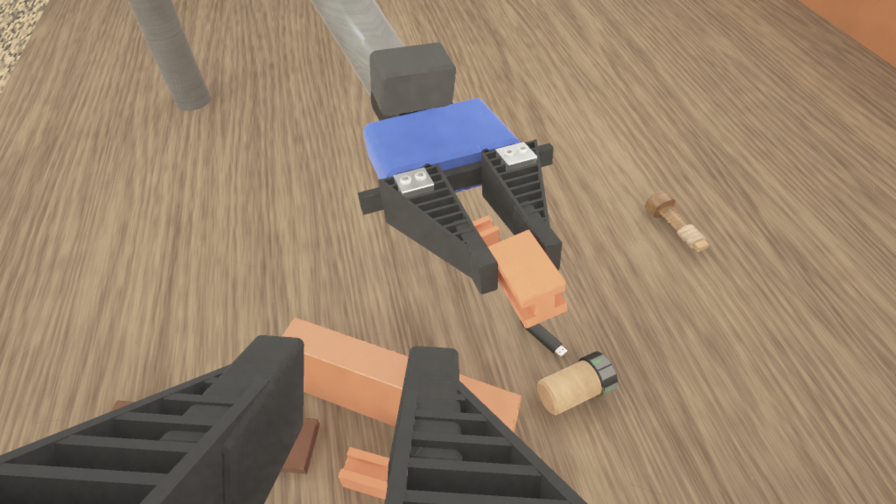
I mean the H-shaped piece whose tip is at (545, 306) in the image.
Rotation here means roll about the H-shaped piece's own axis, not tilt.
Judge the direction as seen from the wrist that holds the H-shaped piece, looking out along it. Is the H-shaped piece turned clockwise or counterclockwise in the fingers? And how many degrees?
Clockwise, 9°
